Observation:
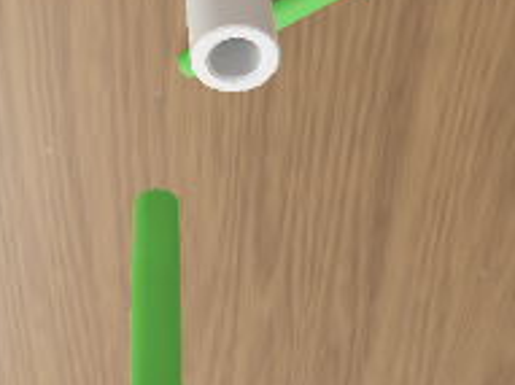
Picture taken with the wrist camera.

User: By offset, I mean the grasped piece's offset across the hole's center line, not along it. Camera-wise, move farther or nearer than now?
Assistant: Nearer
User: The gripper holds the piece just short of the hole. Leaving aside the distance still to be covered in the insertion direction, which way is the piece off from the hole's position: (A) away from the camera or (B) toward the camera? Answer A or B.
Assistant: A
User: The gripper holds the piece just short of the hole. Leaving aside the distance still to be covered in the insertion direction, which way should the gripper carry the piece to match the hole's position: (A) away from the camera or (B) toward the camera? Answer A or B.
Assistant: B
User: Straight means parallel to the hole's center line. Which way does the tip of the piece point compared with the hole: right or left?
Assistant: Right
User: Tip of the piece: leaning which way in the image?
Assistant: Right
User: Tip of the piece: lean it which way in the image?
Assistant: Left
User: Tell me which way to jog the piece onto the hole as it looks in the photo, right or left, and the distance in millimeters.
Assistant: Right, 13.1 millimeters
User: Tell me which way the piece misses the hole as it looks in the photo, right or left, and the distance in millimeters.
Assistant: Left, 13.1 millimeters
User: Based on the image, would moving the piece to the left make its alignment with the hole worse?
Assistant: Yes
